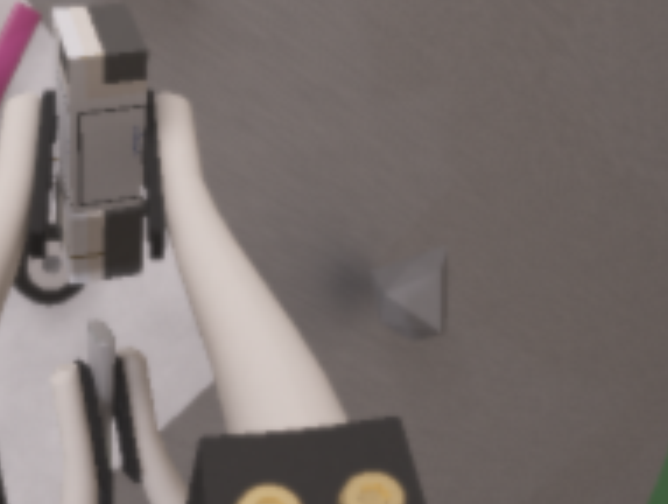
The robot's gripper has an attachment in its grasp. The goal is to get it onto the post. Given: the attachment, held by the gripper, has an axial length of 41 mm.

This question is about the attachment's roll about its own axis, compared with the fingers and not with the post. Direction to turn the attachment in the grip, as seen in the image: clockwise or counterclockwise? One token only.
clockwise
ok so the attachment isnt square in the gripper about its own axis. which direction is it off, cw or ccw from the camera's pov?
ccw
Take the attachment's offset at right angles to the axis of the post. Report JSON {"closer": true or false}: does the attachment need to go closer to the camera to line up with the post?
{"closer": true}
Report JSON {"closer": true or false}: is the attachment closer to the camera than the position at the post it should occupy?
{"closer": false}
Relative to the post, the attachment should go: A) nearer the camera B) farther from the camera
A
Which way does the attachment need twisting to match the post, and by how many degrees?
Counterclockwise, 15°
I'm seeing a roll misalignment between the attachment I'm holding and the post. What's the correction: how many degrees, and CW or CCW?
15° CCW
